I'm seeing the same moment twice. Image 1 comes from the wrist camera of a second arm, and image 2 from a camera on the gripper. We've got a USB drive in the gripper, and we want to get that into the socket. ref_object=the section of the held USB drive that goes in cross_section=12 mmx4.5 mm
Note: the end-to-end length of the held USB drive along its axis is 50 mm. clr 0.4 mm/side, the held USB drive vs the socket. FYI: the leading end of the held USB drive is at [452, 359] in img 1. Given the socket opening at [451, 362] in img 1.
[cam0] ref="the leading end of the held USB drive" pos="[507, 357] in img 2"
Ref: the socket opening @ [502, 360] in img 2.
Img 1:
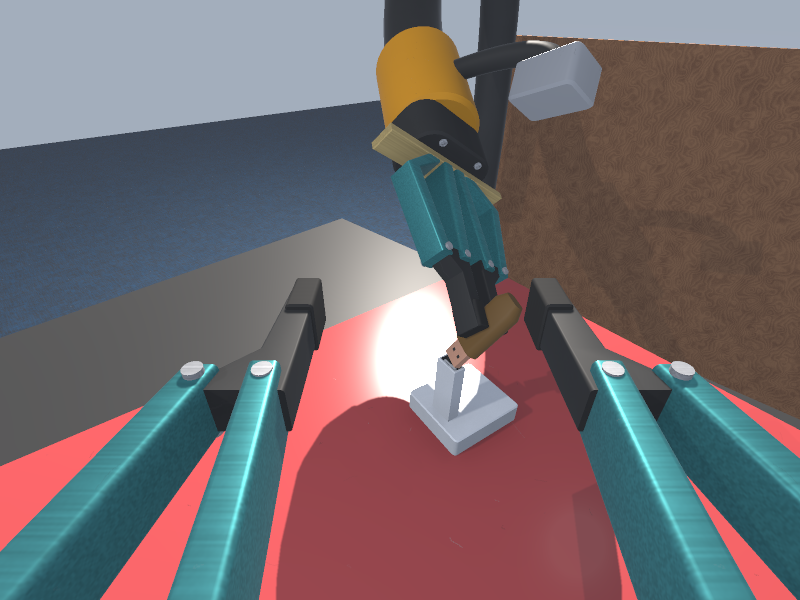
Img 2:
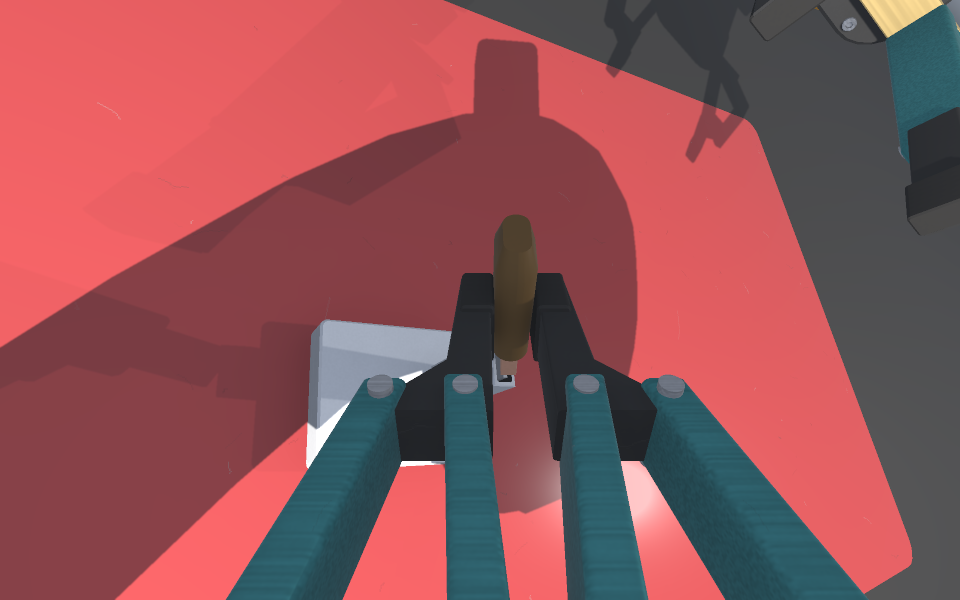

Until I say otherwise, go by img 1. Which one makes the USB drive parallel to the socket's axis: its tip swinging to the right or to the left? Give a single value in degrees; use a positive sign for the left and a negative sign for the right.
-34

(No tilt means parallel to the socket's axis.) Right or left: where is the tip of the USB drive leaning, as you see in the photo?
left

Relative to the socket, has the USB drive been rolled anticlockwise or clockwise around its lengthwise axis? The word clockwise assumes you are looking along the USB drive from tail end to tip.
clockwise

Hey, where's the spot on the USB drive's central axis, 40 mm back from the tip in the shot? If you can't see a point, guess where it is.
[501, 313]

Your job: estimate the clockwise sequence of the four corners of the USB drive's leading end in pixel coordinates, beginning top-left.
[445, 350], [450, 351], [459, 368], [453, 367]

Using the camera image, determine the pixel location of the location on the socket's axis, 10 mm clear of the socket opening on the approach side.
[453, 349]

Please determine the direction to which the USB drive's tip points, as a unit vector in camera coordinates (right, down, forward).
[-0.59, 0.67, 0.46]

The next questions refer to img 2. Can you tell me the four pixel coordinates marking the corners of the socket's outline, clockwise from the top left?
[493, 339], [508, 340], [512, 382], [497, 381]

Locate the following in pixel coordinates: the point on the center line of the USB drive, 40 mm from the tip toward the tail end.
[514, 263]

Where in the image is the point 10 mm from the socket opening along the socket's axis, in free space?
[522, 352]

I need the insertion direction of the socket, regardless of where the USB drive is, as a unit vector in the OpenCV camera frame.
[-0.51, 0.34, 0.79]

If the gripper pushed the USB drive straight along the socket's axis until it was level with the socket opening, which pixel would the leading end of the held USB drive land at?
[502, 359]

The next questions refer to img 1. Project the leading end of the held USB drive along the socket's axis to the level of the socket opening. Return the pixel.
[451, 362]
